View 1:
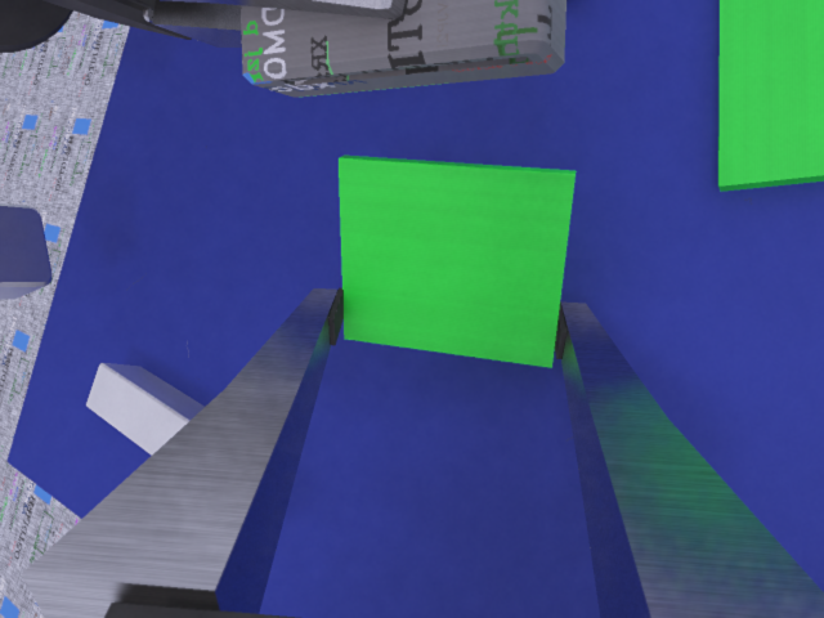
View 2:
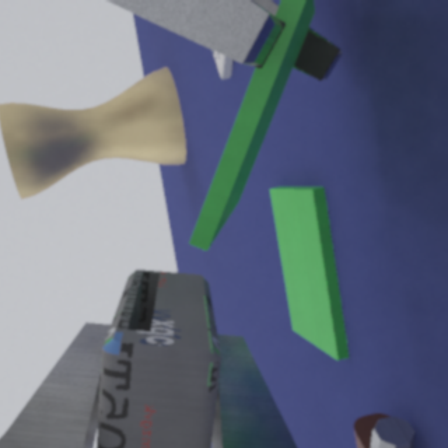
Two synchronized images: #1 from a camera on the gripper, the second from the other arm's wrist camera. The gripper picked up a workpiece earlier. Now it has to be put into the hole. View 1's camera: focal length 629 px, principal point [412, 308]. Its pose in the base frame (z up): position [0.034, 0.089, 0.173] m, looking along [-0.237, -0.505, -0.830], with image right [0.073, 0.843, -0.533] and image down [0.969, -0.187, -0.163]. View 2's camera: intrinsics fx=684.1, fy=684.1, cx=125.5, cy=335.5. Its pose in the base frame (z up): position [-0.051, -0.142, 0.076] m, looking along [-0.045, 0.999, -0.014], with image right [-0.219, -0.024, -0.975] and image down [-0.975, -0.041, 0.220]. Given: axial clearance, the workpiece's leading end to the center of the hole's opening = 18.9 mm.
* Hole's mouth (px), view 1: [398, 72]
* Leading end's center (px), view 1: [453, 164]
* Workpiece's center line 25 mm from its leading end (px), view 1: [449, 260]
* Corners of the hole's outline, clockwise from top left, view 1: [282, 82], [526, 56], [532, 61], [294, 86]
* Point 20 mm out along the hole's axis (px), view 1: [398, 164]
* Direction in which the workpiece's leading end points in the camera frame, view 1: [0.02, -0.91, -0.41]
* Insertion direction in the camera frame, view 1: [0.00, -0.99, -0.14]
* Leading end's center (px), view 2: [217, 220]
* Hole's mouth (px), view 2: [146, 296]
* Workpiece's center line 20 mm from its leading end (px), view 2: [248, 140]
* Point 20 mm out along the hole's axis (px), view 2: [152, 214]
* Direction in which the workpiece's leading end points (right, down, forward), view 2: [-0.31, 0.85, 0.42]
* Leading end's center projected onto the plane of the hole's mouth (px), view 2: [209, 295]
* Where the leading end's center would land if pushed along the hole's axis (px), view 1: [454, 83]

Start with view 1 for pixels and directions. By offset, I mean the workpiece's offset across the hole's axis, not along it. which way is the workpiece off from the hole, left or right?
right

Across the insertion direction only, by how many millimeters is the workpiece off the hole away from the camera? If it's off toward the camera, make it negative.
+12 mm

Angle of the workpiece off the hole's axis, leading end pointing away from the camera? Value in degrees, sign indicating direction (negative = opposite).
-16.3

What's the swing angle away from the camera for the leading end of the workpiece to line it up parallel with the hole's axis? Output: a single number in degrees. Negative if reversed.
16.3

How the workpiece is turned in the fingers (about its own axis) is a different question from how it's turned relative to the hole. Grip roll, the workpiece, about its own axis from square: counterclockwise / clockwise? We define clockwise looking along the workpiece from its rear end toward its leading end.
Counterclockwise

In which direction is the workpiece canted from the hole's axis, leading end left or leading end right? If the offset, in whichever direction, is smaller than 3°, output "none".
none

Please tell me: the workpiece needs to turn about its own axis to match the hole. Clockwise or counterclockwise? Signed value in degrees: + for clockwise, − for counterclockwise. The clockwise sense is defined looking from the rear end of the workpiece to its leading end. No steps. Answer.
-9.6

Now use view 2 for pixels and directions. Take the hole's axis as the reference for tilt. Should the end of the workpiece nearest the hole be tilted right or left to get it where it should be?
right

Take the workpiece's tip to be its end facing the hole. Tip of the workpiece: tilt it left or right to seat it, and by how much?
Right by 14.6°
